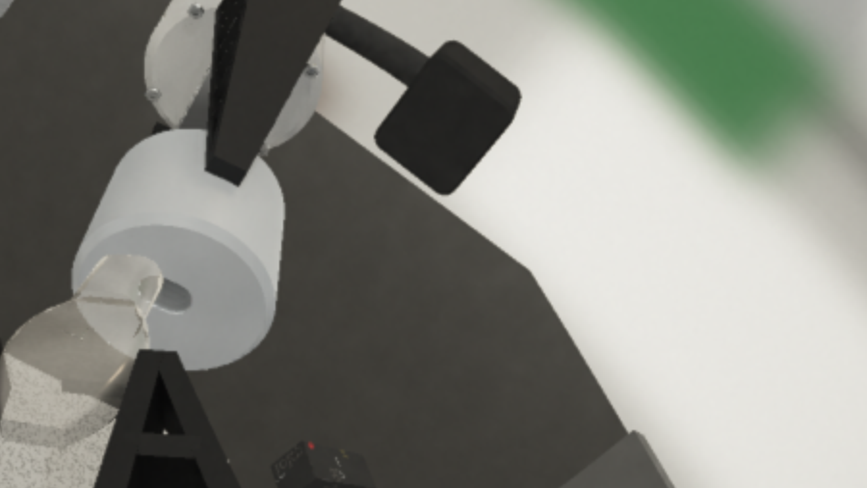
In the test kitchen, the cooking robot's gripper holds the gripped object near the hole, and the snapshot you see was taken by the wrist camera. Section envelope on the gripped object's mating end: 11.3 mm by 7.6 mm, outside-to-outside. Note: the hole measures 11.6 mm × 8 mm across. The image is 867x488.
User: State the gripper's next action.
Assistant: Swing the gripped object's tail end 5° right and 15° to the far side, pivoting on its tip. Roll it 27° clockwise, as seen from its tail end. Shift the gripped object 7.2 mm right and 25.7 mm to the far side. Then push it straight in.
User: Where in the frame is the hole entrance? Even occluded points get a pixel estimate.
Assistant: (164, 295)
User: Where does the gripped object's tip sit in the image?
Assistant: (129, 275)
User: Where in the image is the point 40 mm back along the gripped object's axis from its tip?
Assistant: (50, 404)
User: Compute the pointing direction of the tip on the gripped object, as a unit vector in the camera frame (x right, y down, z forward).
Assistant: [0.04, -0.18, 0.98]
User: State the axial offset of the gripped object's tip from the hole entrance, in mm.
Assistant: 27.0 mm
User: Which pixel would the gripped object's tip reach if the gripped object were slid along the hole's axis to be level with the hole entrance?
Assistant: (160, 187)
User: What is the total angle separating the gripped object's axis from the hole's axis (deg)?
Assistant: 16°
